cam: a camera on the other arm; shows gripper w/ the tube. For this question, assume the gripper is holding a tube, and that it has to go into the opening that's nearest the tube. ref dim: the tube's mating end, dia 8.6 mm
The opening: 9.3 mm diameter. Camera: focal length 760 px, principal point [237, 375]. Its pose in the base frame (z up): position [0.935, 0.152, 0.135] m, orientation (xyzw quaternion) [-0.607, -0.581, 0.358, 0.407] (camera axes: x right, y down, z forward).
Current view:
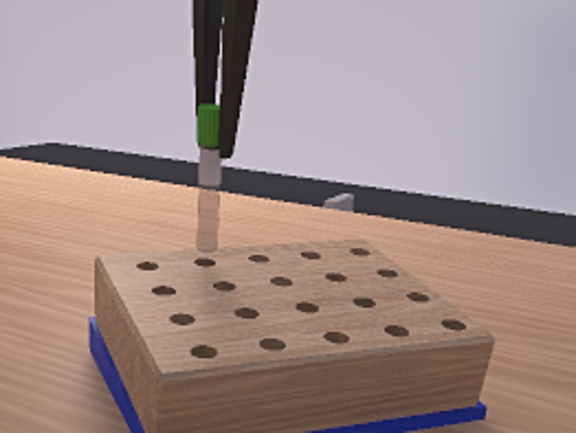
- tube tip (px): [207, 249]
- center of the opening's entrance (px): [204, 262]
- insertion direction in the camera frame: [-0.08, 0.86, 0.51]
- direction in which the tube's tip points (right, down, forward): [-0.06, 0.85, 0.52]
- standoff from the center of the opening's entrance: 6.2 mm
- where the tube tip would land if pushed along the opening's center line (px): [206, 262]
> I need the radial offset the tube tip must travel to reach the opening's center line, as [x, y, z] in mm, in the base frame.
[-0.5, -0.6, 0.1]
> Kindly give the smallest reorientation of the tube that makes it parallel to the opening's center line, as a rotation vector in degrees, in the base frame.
[-1, -1, 0]
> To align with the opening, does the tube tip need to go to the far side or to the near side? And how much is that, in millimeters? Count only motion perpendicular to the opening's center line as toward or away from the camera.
Hard to tell from this view: probably between 2.0 mm to the near side and 9.0 mm to the far side. I'd look again from closer, or from another side.
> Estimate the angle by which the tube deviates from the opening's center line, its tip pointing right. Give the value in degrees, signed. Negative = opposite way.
1
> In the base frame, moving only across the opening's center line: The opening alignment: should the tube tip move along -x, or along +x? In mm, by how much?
Unclear from this view: probably between 5.0 mm -x and 6.0 mm +x. I'd look again from closer, or from another side.
